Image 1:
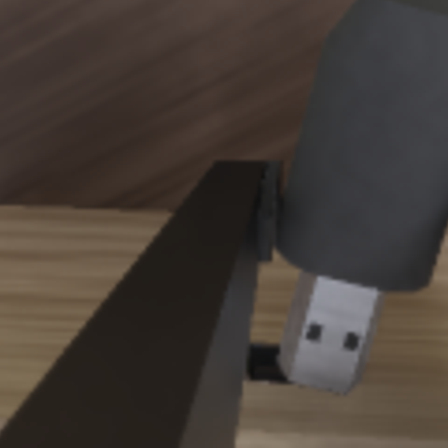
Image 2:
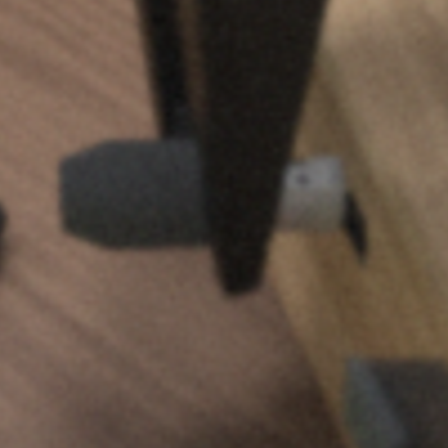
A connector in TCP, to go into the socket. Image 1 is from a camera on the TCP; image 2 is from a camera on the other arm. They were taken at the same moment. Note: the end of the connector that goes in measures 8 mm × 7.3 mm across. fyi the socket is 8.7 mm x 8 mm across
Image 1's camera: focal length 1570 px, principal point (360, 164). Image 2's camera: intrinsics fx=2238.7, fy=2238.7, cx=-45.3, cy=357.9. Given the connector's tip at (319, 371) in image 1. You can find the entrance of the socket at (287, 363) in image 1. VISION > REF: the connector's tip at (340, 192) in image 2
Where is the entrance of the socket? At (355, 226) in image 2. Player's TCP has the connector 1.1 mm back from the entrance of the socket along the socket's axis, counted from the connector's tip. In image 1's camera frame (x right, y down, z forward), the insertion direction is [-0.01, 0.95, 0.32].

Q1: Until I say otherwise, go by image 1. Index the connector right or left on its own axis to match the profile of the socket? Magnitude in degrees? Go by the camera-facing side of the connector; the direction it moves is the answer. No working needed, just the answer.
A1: Left, 5°
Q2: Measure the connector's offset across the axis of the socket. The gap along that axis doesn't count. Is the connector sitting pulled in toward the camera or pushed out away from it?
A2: Pulled in toward the camera, 3.9 mm.
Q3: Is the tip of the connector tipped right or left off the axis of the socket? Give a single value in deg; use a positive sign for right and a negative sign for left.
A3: -14
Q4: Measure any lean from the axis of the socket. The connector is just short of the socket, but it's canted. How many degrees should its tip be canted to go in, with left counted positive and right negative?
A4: -14°
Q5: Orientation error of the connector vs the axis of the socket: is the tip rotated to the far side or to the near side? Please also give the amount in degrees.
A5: Far side, 3°
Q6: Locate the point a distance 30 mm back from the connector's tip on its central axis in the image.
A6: (402, 78)
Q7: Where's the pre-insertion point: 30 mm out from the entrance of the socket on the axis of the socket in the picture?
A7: (285, 64)
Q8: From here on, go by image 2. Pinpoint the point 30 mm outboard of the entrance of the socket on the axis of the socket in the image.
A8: (140, 274)
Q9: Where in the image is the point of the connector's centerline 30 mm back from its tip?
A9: (115, 194)
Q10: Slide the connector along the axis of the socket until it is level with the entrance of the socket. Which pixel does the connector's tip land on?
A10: (348, 190)
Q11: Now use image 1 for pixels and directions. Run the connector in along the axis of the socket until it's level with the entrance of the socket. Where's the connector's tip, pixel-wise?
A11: (319, 381)
